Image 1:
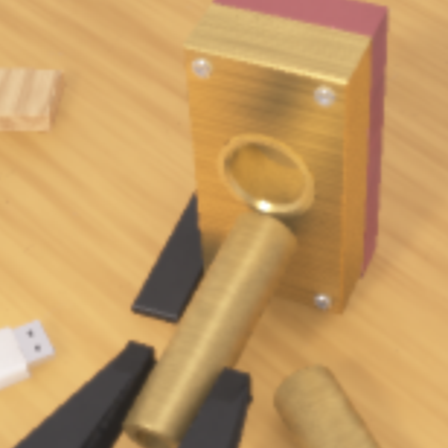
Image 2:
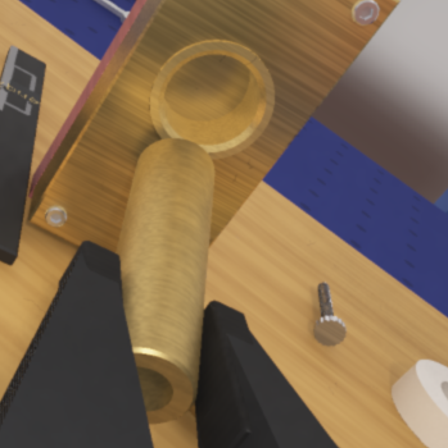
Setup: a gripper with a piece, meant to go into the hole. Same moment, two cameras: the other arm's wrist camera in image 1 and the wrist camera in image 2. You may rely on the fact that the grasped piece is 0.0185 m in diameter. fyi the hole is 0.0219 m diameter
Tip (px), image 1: (266, 233)
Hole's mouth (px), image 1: (265, 178)
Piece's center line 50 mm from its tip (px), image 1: (186, 382)
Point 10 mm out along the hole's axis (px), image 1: (251, 203)
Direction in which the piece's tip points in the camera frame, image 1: [0.44, -0.80, 0.42]
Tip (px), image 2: (175, 172)
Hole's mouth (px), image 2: (212, 103)
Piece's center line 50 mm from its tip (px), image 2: (152, 313)
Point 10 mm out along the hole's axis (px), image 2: (216, 119)
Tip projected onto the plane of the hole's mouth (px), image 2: (174, 166)
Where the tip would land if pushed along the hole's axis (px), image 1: (271, 225)
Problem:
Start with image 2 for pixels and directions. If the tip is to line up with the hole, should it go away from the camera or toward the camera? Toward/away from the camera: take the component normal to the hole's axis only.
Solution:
Toward
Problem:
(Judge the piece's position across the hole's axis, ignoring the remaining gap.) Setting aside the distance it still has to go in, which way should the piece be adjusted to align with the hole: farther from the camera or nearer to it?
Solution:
Nearer
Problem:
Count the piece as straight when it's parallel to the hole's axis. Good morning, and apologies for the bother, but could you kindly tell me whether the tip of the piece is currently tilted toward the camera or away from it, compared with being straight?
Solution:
Toward
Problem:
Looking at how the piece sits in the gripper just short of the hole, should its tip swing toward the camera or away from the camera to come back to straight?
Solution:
Its tip should swing 4° away from the camera.
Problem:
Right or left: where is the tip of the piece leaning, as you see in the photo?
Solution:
right
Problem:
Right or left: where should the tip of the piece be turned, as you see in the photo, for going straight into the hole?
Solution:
left
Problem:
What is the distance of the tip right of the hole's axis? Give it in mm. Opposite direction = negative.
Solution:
-11.5
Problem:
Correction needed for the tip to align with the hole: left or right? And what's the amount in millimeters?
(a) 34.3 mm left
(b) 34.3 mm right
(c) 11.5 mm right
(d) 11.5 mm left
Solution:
c
